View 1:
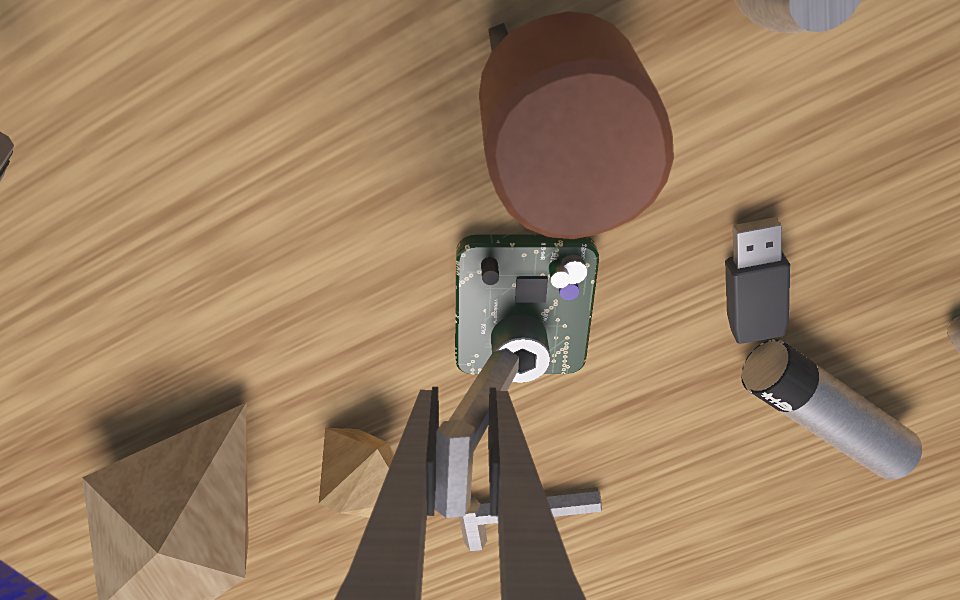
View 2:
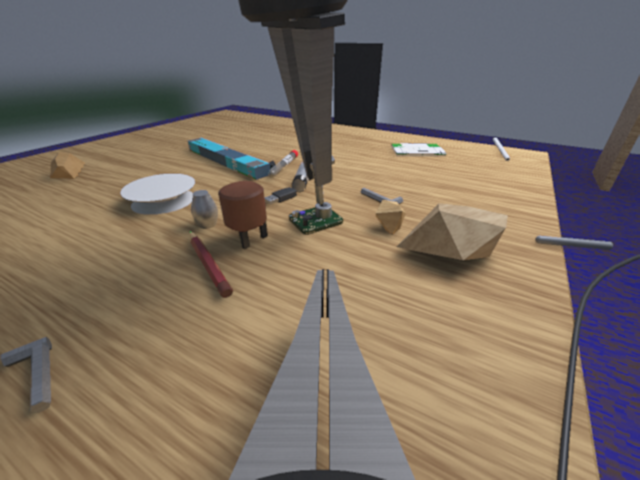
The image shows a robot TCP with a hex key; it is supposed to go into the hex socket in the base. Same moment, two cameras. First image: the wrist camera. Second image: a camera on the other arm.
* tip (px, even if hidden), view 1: [505, 361]
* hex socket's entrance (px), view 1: [521, 361]
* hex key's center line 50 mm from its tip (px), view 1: [449, 454]
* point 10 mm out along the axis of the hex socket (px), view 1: [524, 384]
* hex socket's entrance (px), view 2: [323, 205]
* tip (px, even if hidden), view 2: [320, 201]
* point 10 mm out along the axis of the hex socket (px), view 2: [323, 196]
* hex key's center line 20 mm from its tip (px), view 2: [318, 187]
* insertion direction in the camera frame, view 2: [-0.01, 0.84, 0.54]
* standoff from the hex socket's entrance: 7.7 mm
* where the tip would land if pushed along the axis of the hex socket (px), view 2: [320, 208]
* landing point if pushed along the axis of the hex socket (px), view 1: [504, 343]

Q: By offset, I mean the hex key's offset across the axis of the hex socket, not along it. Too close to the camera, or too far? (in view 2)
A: Too close.

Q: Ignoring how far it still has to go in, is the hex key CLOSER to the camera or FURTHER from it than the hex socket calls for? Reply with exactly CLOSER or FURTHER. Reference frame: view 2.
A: CLOSER

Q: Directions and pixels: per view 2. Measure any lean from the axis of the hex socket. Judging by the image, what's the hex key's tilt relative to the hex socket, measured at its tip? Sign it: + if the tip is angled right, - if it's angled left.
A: 3°

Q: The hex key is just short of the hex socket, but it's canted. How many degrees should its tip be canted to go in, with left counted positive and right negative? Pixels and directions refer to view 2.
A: +3°

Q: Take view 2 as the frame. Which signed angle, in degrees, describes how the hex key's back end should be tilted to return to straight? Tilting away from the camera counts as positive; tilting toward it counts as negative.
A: +23°

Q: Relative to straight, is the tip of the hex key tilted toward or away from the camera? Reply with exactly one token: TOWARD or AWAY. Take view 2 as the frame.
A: AWAY
